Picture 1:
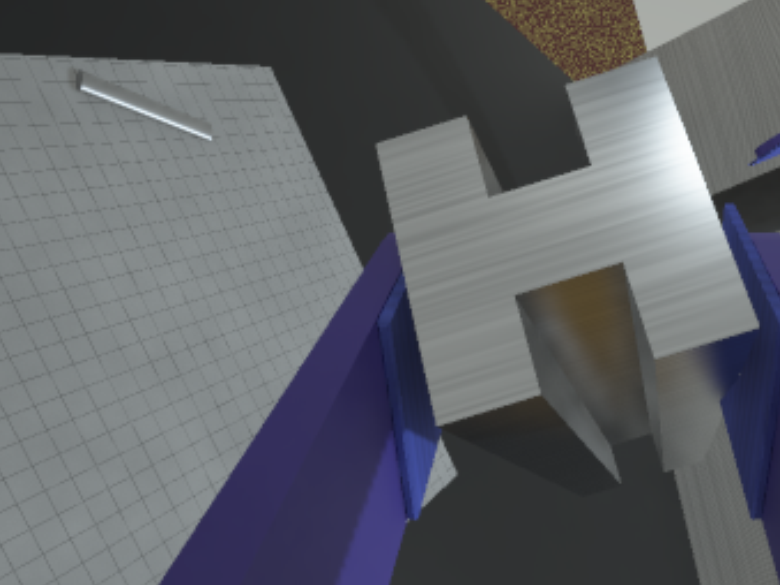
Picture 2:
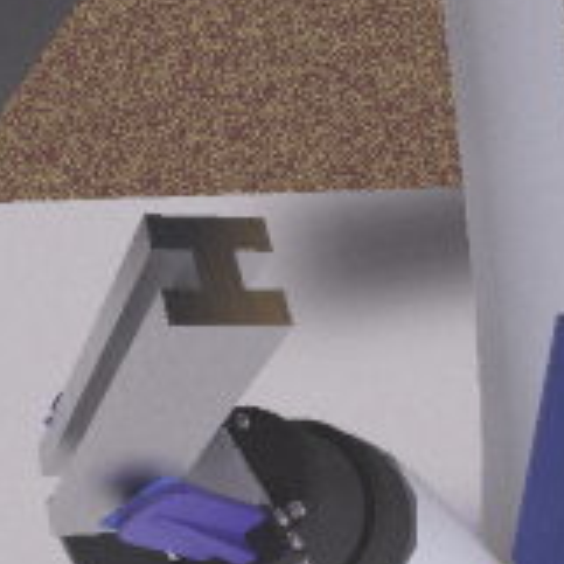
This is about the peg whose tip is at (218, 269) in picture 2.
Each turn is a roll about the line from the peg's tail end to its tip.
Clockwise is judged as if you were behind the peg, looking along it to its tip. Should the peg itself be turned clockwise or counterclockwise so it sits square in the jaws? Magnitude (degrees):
clockwise, 16 deg
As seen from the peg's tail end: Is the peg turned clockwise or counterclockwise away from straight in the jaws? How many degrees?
counterclockwise, 16 deg
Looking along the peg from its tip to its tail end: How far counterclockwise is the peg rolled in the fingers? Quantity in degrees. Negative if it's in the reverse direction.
-16
